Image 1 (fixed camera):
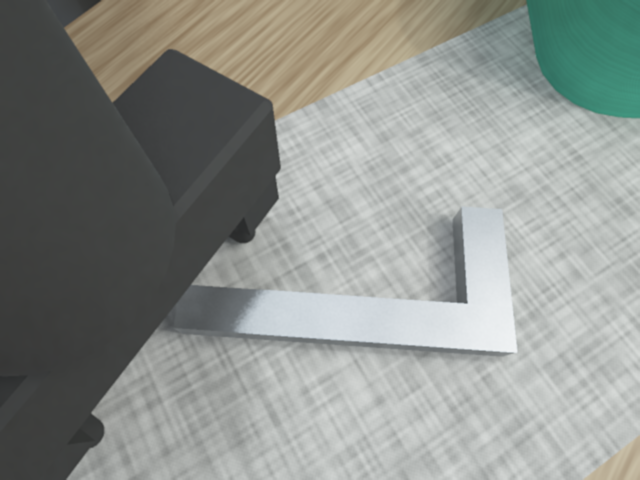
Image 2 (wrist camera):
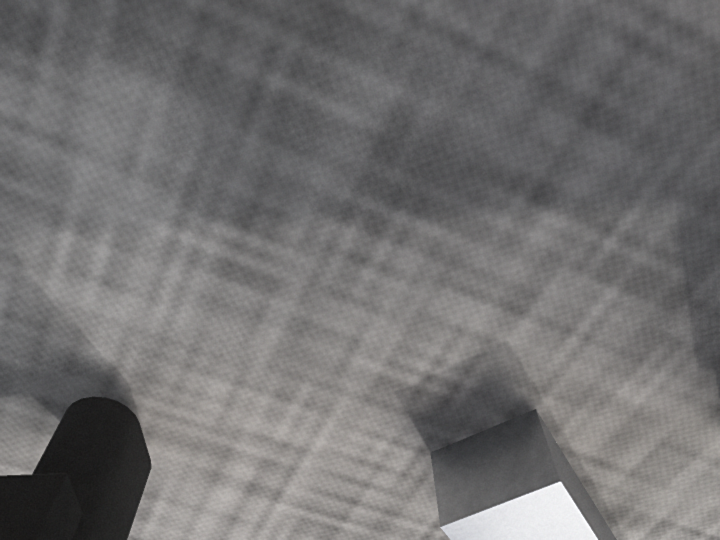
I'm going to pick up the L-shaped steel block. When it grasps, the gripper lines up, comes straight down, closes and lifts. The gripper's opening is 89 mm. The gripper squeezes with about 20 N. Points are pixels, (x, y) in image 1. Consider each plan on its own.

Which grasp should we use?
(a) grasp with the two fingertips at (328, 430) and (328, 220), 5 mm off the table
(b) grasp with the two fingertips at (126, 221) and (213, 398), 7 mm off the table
(a)

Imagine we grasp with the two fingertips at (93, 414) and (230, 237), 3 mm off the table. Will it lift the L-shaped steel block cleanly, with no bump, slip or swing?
No

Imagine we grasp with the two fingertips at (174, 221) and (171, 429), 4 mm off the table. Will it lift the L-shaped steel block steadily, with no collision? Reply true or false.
false

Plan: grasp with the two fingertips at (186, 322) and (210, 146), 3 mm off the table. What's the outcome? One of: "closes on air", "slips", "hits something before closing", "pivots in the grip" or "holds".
hits something before closing

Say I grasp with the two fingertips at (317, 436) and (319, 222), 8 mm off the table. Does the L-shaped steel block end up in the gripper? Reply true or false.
true

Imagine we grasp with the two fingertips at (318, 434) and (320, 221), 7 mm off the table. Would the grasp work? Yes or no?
Yes

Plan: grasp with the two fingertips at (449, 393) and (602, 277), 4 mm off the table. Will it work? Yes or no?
No
